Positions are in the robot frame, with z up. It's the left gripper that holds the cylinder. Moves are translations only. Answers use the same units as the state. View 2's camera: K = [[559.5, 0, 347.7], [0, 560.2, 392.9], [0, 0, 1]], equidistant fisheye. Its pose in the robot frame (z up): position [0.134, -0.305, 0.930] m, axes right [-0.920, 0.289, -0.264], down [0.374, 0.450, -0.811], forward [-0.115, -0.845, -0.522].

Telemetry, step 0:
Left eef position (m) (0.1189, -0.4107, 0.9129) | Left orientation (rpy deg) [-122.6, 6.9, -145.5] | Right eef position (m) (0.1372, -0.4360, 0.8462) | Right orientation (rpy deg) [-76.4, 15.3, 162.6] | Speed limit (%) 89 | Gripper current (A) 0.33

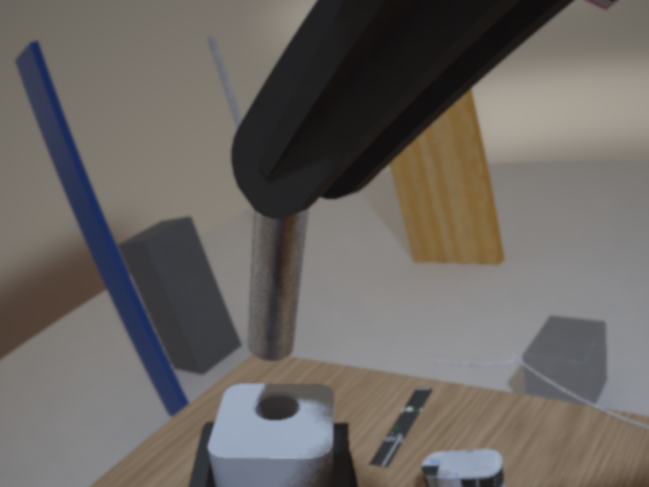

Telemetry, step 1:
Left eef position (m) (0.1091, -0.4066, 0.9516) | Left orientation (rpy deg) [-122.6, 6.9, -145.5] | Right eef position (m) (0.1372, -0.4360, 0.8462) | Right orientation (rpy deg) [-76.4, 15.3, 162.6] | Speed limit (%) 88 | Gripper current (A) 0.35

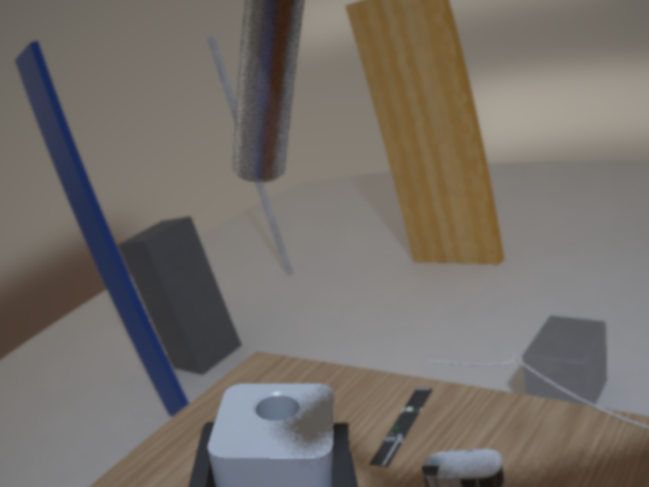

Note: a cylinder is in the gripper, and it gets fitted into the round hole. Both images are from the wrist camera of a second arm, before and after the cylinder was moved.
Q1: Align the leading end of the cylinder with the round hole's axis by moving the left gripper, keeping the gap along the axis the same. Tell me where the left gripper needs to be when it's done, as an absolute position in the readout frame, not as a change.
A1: (0.1071, -0.4155, 0.9521)

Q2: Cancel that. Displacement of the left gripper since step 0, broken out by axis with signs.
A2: (-0.0098, 0.0041, 0.0387)
